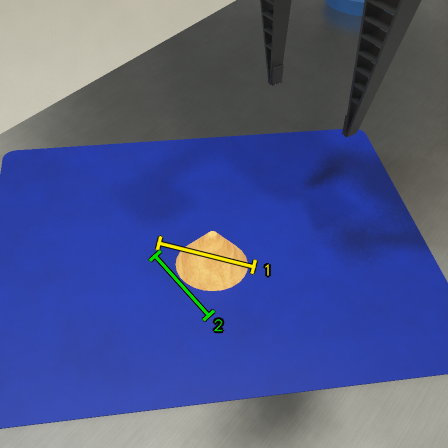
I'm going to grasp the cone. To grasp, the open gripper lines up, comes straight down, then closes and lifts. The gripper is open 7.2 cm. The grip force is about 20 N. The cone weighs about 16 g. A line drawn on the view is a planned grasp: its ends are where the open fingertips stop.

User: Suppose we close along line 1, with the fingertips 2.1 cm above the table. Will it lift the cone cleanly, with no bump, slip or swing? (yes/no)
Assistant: no
